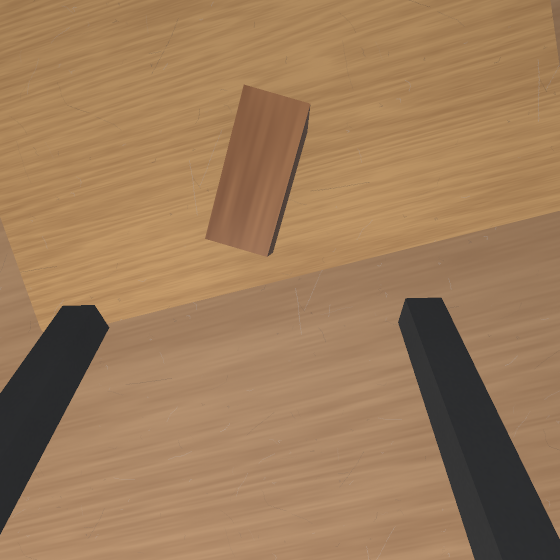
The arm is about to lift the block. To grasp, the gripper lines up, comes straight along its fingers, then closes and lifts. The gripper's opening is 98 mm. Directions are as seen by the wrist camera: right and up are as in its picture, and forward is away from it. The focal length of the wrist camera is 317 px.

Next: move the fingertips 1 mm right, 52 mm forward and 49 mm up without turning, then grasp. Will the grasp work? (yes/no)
yes

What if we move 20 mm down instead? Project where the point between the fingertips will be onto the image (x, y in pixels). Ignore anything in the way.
(248, 372)

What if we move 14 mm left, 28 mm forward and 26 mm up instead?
(221, 241)

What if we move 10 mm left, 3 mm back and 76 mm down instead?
(215, 549)

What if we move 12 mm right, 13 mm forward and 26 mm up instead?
(285, 237)
